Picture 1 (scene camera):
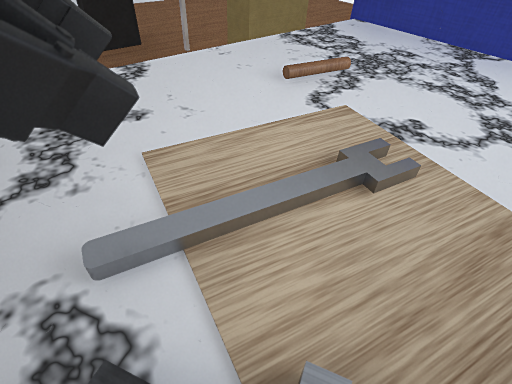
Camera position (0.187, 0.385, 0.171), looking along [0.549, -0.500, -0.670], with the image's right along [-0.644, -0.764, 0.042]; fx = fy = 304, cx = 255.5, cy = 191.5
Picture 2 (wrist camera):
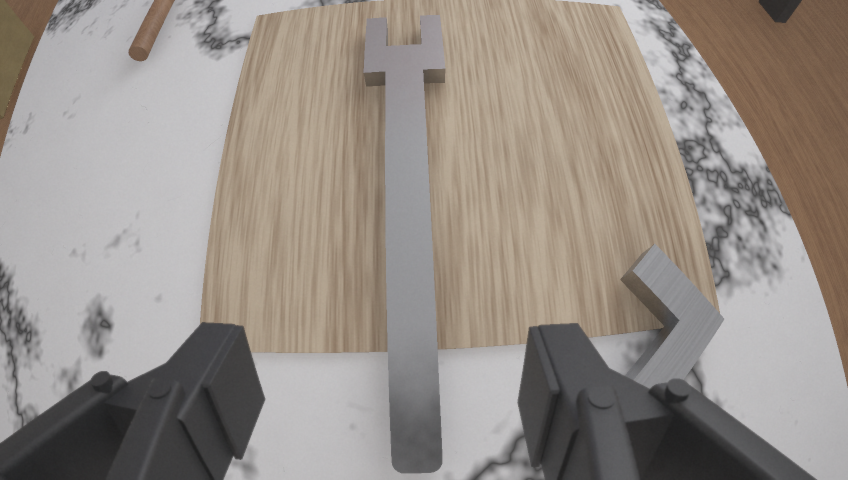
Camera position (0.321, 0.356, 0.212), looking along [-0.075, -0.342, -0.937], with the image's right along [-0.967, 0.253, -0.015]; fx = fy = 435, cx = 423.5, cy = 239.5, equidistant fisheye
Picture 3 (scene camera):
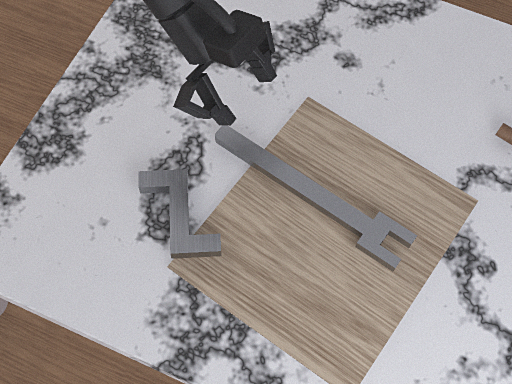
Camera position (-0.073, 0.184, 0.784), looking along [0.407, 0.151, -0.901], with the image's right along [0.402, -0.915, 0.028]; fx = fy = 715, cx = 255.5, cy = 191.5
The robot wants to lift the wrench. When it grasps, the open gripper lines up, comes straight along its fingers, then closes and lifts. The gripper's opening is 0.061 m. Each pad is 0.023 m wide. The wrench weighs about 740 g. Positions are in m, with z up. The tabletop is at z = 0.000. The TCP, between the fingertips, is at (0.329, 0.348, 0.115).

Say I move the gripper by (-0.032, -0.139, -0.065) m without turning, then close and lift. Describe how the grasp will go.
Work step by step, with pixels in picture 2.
Open fingertips: (339, 74) and (462, 71)
Their height above the table: 0.051 m
Way in: clear.
Between the pads: nothing. They close 0.041 m short of it.
Answer: The fingers miss it, and close on air.

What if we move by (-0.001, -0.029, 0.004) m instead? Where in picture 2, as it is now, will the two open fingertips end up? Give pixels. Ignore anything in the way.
(237, 243) and (493, 240)

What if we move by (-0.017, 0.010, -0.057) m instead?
(368, 393) and (541, 389)
